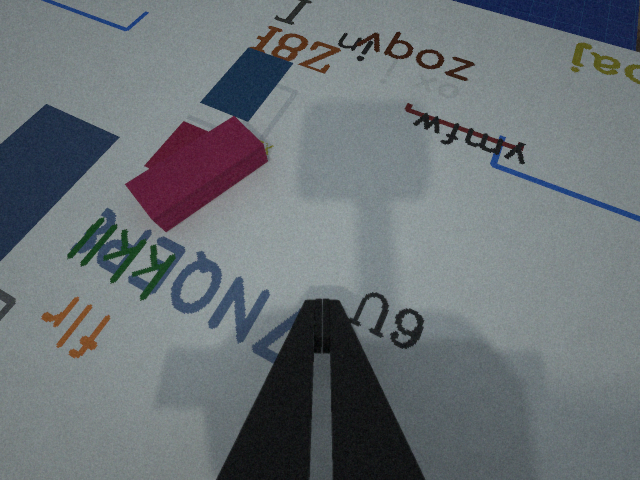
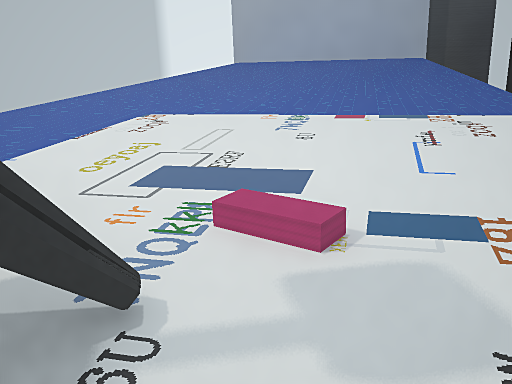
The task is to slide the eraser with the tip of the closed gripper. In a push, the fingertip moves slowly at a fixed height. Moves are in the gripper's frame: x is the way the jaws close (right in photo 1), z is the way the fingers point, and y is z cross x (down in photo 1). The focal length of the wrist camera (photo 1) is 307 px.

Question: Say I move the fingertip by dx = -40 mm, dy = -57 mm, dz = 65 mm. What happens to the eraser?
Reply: It slides, and turns counterclockwise by about 40° (seen from above).

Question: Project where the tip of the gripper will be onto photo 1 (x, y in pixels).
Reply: [238, 121]

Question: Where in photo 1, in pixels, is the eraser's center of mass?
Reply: [201, 172]

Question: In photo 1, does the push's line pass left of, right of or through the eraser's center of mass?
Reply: Right of it
